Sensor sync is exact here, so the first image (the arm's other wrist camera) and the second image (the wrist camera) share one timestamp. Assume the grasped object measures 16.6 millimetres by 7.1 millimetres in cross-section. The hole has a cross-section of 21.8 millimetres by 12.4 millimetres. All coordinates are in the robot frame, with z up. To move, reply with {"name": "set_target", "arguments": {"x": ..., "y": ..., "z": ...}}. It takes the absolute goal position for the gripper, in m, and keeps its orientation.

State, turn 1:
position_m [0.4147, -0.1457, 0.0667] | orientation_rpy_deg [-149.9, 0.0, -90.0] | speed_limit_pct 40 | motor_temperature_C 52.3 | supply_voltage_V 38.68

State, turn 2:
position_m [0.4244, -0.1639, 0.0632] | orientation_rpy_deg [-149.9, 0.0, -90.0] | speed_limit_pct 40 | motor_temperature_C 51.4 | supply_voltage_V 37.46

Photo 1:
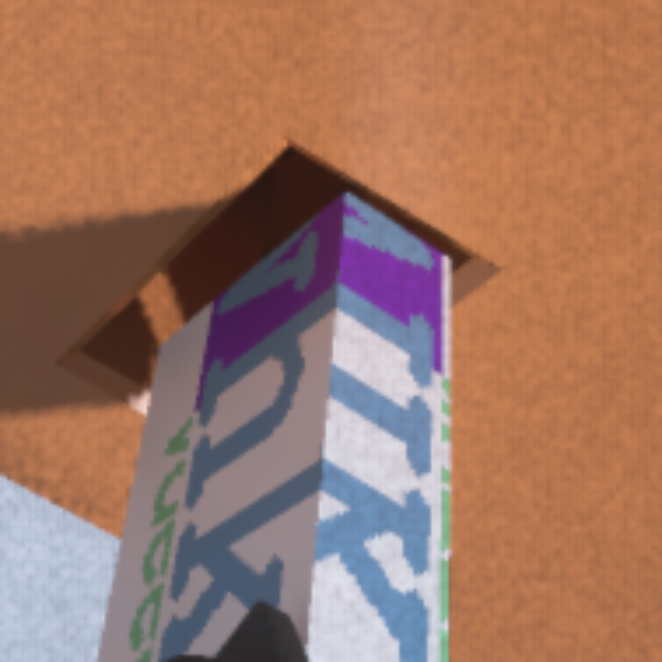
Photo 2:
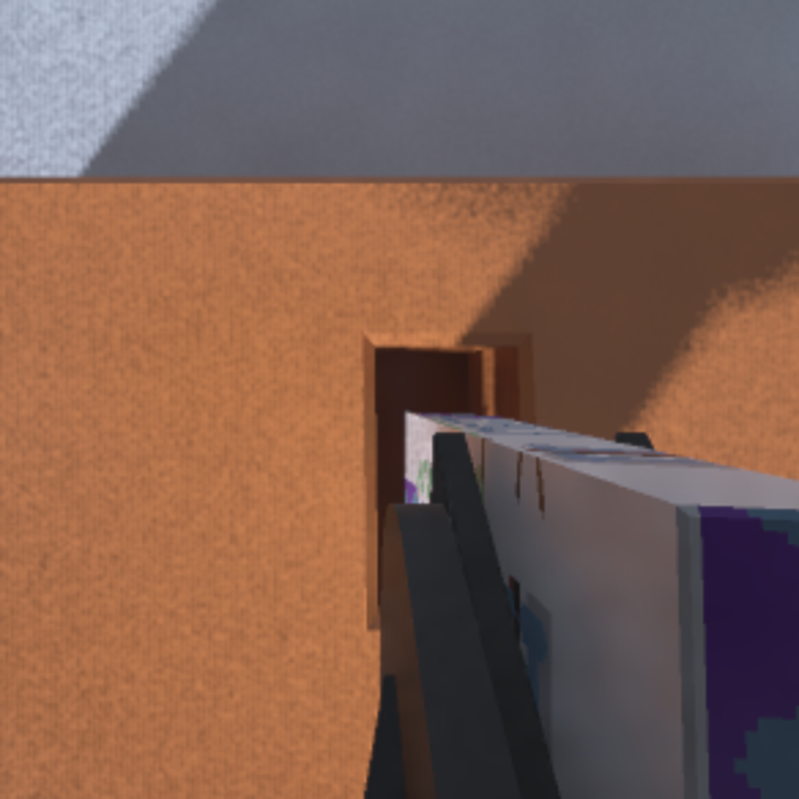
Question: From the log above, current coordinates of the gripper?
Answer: [0.4244, -0.1639, 0.0632]
